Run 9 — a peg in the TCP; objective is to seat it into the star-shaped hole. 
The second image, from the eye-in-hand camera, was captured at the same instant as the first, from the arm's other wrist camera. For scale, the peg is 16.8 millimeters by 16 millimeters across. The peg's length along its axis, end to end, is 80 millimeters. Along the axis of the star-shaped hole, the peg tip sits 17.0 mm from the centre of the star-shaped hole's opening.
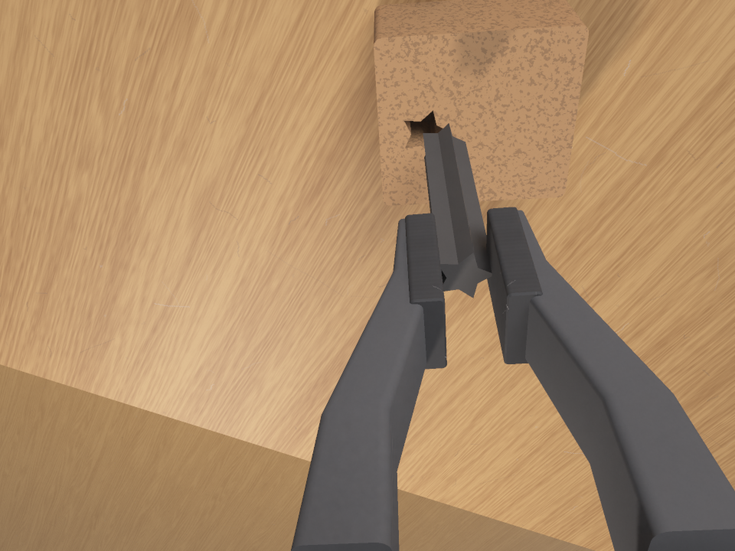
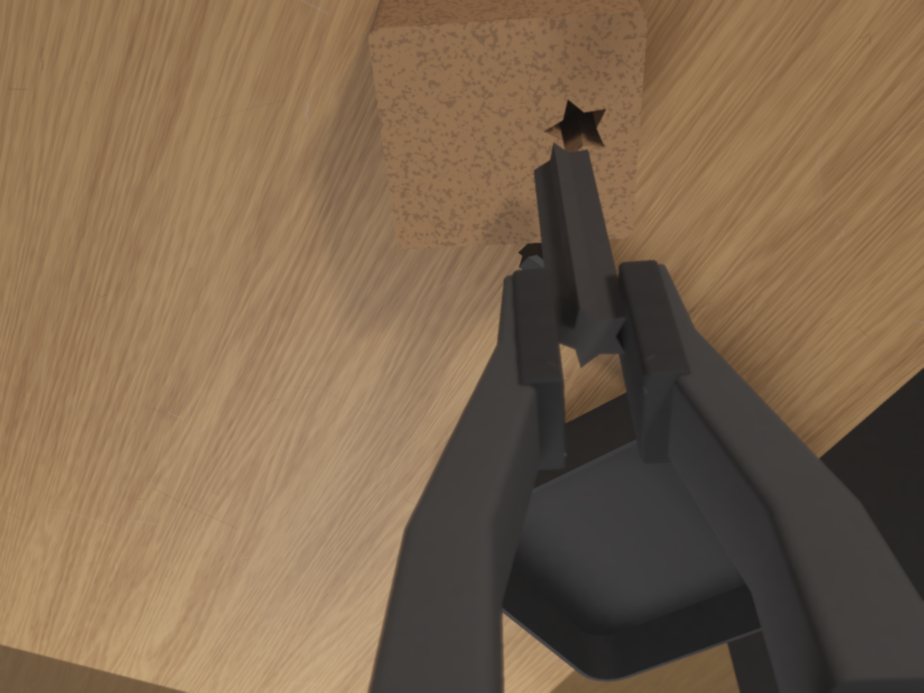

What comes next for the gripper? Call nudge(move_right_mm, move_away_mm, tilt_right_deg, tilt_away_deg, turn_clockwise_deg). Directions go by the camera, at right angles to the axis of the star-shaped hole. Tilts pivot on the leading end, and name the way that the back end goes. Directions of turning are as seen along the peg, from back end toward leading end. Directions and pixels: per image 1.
nudge(-6.0, 3.1, 0, 0, 2)
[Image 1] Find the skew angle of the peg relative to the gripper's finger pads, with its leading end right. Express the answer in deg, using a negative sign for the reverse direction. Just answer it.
0
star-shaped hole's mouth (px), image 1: (425, 133)
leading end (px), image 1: (442, 143)
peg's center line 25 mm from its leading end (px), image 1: (447, 177)
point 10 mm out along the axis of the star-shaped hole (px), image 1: (426, 145)
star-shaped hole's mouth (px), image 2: (577, 129)
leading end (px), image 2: (563, 167)
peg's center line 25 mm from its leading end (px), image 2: (571, 210)
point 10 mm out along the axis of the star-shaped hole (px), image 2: (580, 143)
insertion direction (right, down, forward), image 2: [0.01, -0.63, 0.78]
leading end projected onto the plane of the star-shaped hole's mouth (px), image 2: (559, 142)
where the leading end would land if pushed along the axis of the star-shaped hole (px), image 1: (439, 124)
